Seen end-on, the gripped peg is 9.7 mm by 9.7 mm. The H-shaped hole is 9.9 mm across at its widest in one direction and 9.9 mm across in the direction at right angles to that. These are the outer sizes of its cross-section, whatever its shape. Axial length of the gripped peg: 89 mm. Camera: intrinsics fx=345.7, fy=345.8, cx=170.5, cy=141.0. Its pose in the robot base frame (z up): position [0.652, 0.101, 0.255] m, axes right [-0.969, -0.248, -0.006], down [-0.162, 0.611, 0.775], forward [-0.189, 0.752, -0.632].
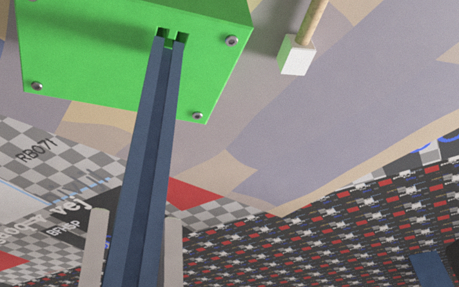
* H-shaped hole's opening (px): (169, 43)
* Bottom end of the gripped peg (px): (165, 51)
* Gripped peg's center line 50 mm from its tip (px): (143, 185)
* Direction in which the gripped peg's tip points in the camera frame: [0.09, -0.78, 0.61]
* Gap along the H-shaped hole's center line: 3.5 mm
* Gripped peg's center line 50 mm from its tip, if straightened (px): (162, 184)
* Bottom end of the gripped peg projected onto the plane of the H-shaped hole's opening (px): (166, 45)
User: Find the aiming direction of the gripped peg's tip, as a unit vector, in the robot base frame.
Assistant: [-0.08, -0.04, -1.00]
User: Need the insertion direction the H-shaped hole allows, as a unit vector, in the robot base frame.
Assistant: [0.00, 0.00, -1.00]
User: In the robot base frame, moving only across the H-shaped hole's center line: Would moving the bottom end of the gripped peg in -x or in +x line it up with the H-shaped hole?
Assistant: -x
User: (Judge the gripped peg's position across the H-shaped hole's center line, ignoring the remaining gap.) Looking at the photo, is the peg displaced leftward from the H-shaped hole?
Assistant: Yes
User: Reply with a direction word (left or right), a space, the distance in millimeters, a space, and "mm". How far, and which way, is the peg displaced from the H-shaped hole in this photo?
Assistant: left 1.1 mm
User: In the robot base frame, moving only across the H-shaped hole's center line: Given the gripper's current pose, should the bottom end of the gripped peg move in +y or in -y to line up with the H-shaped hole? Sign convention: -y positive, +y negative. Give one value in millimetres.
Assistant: 0.9
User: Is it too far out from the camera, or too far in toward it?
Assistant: Too far out from the camera, 0.7 mm.
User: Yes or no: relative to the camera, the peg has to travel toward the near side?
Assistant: Yes
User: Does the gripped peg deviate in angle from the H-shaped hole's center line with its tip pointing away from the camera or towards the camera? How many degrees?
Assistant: Towards, 1°
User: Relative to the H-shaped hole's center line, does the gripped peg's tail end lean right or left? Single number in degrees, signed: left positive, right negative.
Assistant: 5
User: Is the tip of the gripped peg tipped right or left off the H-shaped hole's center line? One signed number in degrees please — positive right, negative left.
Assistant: 5
